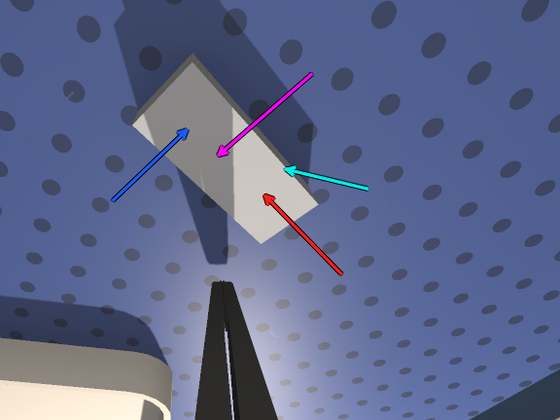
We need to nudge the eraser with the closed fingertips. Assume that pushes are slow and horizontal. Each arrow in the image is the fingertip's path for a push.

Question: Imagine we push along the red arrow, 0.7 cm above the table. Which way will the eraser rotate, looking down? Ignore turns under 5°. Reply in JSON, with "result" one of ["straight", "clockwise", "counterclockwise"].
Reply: {"result": "straight"}
